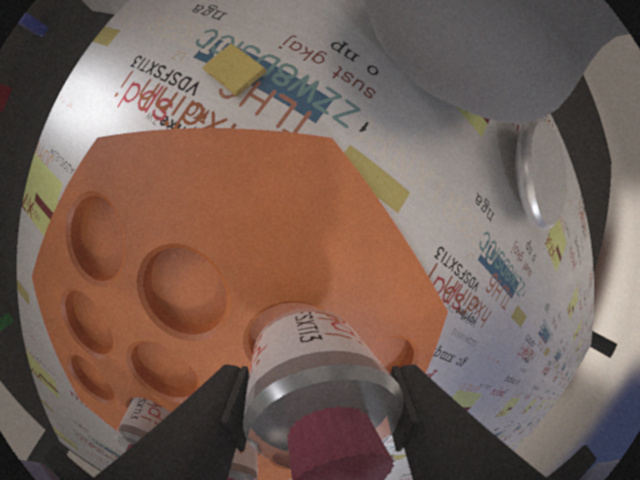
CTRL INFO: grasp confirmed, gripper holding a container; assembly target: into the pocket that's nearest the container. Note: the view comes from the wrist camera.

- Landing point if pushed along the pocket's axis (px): (301, 329)
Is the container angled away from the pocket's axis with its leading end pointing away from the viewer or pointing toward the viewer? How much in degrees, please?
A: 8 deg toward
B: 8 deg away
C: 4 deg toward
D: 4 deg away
B
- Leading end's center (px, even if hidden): (306, 354)
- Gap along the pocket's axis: 16 mm
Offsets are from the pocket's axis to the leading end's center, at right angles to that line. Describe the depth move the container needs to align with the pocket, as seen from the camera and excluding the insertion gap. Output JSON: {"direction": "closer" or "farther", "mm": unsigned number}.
{"direction": "farther", "mm": 7}
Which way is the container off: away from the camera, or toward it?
toward
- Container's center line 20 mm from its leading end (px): (317, 391)
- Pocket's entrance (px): (293, 344)
